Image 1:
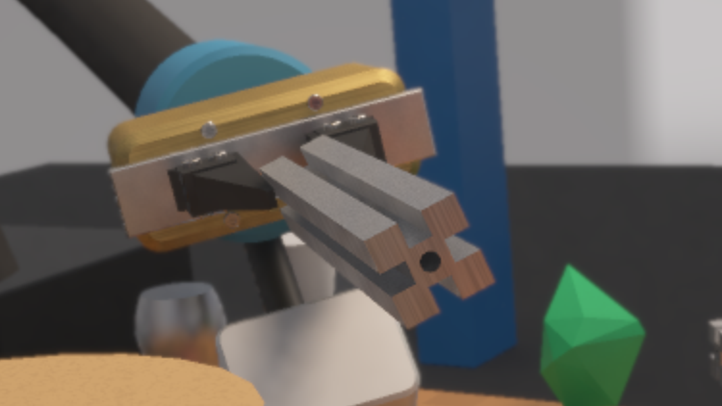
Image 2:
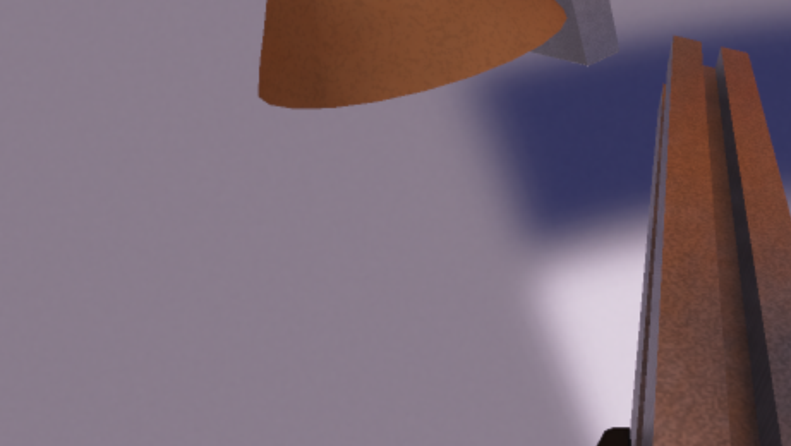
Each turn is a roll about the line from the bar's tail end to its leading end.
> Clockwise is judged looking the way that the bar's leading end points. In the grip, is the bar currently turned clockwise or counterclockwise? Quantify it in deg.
Clockwise, 13°
